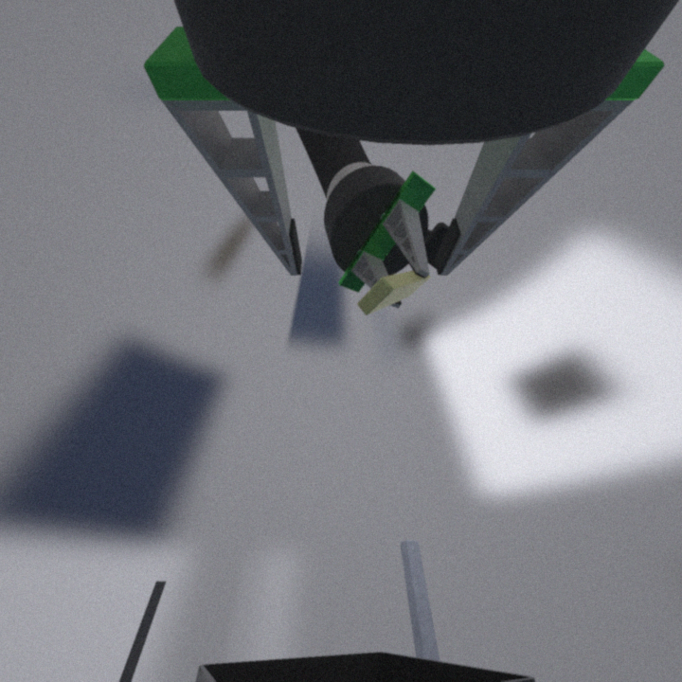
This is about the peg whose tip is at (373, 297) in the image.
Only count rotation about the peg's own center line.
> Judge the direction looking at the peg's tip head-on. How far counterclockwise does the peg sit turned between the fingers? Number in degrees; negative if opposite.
-6
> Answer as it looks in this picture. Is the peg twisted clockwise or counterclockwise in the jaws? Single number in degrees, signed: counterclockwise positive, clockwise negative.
-6
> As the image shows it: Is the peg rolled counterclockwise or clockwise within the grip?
Clockwise
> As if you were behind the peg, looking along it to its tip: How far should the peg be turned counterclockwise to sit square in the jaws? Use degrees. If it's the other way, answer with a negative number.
-6
